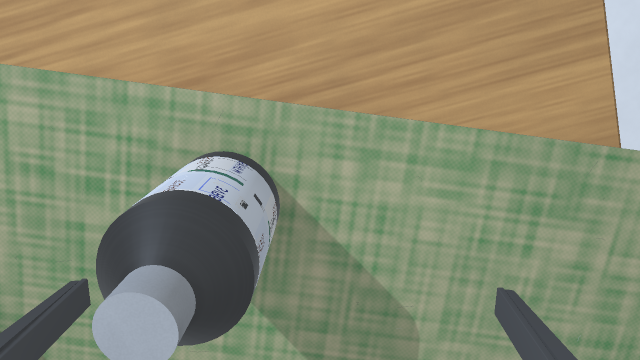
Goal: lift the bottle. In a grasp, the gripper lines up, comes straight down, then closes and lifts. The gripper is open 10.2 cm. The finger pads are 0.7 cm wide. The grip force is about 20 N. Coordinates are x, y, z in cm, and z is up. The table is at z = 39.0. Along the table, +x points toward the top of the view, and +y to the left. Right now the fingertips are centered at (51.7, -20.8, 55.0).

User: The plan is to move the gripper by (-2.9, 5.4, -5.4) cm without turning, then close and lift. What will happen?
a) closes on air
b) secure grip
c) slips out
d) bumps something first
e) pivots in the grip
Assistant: b

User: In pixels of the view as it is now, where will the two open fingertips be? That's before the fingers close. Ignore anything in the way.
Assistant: (28, 291) and (295, 297)

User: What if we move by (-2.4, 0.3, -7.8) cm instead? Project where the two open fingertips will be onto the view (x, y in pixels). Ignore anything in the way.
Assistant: (179, 255) and (422, 260)
